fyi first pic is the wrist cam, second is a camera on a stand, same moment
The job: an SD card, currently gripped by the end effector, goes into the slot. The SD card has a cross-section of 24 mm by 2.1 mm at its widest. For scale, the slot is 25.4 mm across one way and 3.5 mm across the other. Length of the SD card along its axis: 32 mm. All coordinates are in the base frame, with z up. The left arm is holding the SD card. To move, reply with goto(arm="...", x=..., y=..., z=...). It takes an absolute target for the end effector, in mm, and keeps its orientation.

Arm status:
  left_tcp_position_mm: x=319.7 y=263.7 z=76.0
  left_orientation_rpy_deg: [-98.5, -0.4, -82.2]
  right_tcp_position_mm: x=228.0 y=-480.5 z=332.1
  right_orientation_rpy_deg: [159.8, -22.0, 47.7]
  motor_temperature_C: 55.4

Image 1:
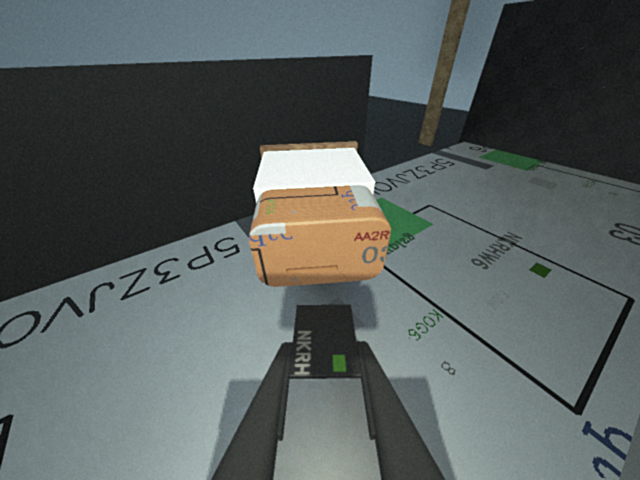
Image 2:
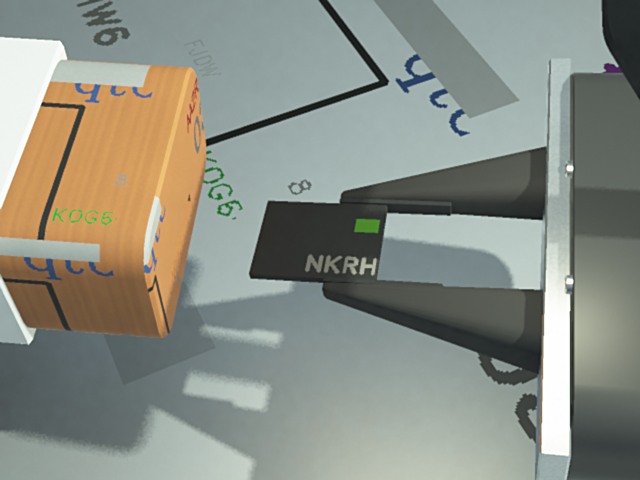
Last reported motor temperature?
55.4 C

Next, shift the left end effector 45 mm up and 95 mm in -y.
goto(arm="left", x=319.7, y=168.7, z=121.0)
